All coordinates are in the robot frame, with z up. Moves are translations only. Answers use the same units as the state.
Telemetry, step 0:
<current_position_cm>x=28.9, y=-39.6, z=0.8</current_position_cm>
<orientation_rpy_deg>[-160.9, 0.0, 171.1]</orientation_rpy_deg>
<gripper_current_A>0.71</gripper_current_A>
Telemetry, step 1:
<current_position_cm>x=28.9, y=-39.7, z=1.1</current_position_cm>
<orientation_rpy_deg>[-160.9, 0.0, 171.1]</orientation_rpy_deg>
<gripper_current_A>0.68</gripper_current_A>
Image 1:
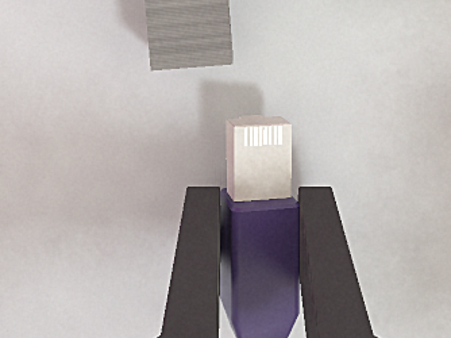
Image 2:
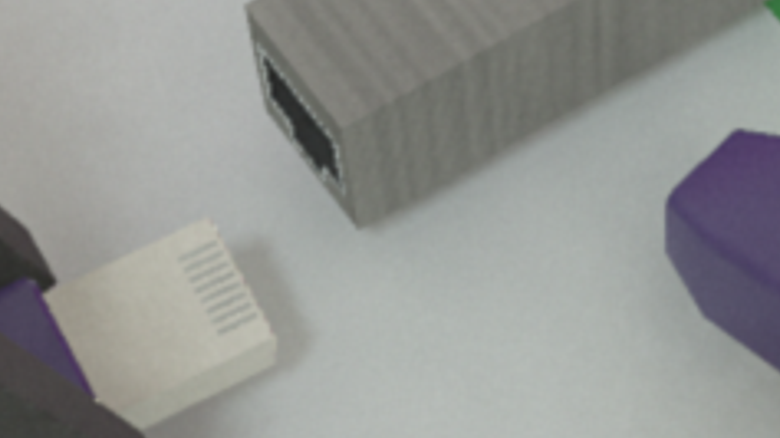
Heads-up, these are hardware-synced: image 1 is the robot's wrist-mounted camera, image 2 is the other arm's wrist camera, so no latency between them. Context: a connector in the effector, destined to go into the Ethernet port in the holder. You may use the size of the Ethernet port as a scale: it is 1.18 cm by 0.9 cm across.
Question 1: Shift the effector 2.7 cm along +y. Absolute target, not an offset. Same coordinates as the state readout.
x=28.9, y=-37.0, z=1.1

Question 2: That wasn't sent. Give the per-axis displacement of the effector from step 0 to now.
x=0.0, y=-0.1, z=0.3
